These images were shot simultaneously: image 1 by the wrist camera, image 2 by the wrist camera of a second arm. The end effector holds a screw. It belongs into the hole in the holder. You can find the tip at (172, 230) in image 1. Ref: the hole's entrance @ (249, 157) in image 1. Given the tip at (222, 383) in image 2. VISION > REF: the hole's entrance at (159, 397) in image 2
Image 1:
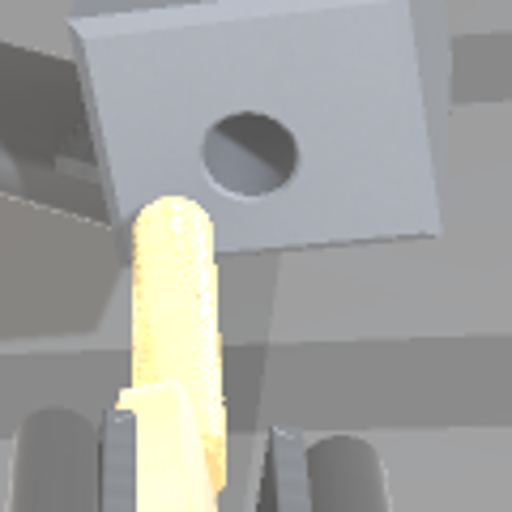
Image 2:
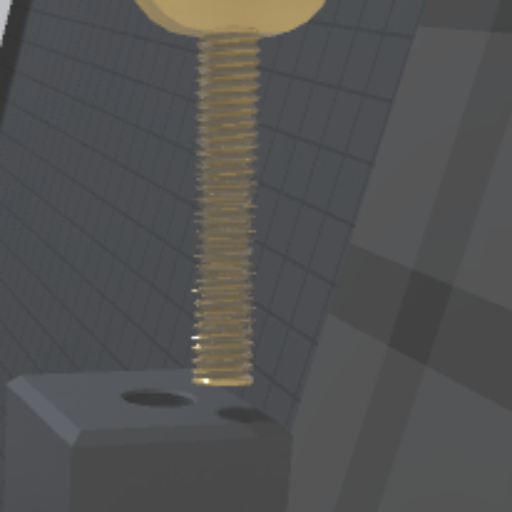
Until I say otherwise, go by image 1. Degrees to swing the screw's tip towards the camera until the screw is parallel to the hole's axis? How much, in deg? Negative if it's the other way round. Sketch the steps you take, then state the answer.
Tip at (172, 230)
30 mm back along its center line: (179, 455)
If it were straight, that would be at (116, 458)
The difference has a component of 14.6 px nearer to the camera
At about 12.68 px/mm, that's 14.6 / 12.68 = 1.2 mm
Its tail end leans asin(1.2 / 30) = 2° that way, so its tip points further from the camera
=> 2
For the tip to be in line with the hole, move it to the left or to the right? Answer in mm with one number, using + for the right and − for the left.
4.3
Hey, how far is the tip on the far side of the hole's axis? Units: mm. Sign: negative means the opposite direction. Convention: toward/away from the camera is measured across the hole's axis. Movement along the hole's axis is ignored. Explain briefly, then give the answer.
Image 1: tip at (172, 230), hole at (249, 157)
Image 2: tip at (222, 383), hole at (159, 397)
Let g be the gap along the axis, d the offset away from image 1's camera, and s the offset to the right in image 1
s ≈ -4.3 mm
In image 1 it looks 6.4 mm out along the axis: 0.47 g + 0.88 d + 0.02 s = 6.4
In image 2 it looks 1.6 mm out along the axis: 0.97 g + 0.24 s = 1.6
Solving: g = 2.7 mm, d = 5.9 mm
=> 5.9
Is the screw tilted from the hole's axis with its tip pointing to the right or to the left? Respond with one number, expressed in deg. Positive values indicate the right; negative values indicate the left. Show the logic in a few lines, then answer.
Tip at (172, 230)
30 mm back along its center line: (179, 455)
If it were straight, that would be at (116, 458)
The difference has a component of 60.3 px to the right
At about 15.65 px/mm, that's 60.3 / 15.65 = 3.9 mm
Its tail end leans asin(3.9 / 30) = 7° that way, so its tip points to the left
=> -7
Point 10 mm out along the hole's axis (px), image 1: (235, 222)
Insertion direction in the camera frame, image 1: [0.21, -0.50, 0.84]
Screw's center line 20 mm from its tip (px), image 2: (226, 168)
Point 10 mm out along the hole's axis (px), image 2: (164, 297)
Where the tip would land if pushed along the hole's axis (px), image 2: (221, 411)
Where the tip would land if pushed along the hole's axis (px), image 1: (177, 212)
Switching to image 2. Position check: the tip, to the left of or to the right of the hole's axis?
Right
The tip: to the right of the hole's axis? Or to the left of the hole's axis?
Right
